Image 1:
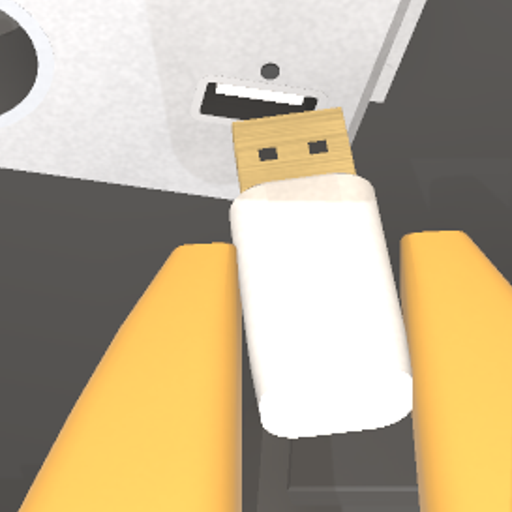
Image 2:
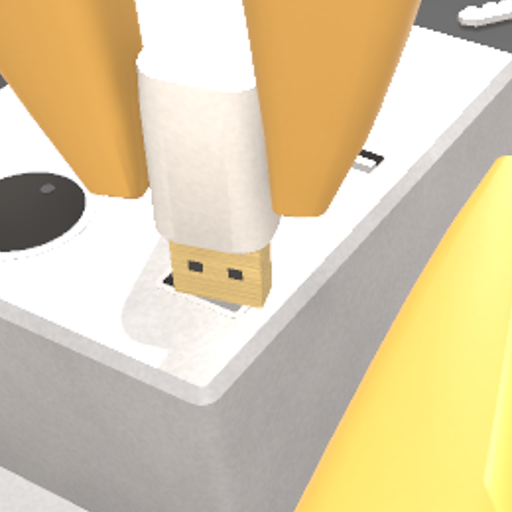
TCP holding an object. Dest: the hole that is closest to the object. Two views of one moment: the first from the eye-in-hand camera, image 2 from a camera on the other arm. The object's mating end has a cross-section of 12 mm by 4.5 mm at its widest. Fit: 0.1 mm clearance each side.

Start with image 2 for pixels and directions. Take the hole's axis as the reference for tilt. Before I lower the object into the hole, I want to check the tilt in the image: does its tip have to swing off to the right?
Yes

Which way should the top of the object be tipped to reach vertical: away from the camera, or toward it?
away

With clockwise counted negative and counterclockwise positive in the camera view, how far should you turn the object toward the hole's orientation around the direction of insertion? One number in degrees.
-17.5°

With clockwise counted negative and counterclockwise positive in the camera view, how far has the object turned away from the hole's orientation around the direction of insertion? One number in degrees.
+17.5°

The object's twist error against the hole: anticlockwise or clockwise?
The twist error is anticlockwise.

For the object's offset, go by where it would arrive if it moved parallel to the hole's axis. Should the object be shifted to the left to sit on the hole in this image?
Yes

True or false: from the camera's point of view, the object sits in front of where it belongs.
True

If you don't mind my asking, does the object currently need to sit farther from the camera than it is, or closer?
farther
